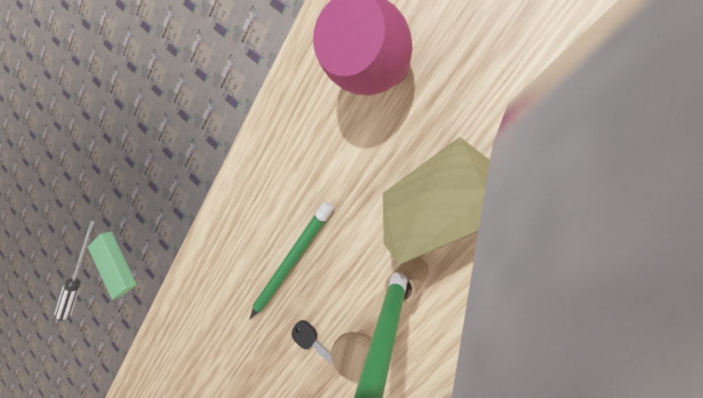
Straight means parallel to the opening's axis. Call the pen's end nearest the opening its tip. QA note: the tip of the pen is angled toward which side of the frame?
Left

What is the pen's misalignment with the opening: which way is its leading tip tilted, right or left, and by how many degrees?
Left, 10 degrees

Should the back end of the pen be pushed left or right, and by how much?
Left, 10°

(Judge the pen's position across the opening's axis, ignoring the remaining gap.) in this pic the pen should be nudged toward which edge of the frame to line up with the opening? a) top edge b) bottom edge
b

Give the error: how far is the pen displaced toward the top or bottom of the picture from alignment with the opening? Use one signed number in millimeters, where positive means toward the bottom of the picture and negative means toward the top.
-5.8 mm

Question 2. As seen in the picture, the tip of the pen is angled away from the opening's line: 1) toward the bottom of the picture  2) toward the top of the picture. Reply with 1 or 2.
2
